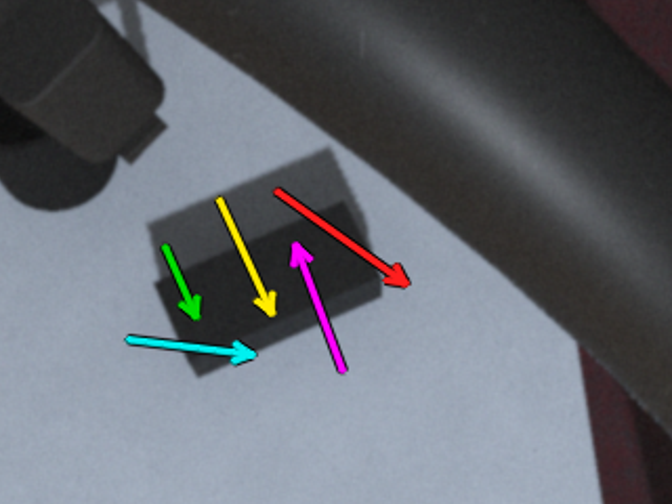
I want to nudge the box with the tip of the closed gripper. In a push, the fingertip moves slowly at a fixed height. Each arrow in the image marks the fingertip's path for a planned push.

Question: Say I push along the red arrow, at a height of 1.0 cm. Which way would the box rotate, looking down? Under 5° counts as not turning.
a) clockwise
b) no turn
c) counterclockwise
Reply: a
